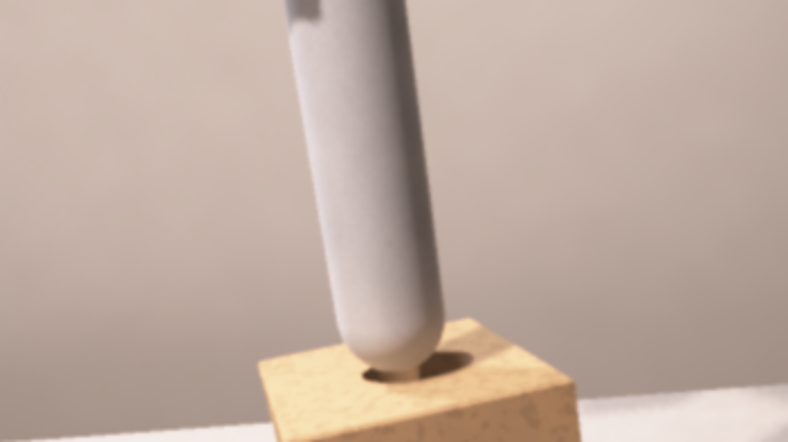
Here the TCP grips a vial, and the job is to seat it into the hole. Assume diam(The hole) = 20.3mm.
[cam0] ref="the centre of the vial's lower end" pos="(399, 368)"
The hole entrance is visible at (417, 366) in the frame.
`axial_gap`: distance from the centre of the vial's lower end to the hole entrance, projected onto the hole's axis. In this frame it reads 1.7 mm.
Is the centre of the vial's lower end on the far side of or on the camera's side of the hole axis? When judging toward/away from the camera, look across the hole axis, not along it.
camera's side

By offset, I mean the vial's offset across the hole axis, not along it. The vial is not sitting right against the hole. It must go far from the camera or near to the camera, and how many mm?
Far from the camera, by 7 mm.

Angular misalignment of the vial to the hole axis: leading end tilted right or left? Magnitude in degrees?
left, 2°

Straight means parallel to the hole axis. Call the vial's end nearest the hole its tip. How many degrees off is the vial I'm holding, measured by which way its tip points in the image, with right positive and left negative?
-2°

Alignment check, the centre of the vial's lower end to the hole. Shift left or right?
right

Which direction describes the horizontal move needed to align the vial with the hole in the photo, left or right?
Right

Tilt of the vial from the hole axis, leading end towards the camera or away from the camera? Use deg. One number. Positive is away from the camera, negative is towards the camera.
1
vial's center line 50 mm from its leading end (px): (351, 45)
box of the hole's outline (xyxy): [361, 350, 474, 383]
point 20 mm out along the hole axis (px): (397, 251)
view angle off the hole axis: 77°
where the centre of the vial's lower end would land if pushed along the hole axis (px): (401, 378)
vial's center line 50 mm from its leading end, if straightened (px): (339, 47)
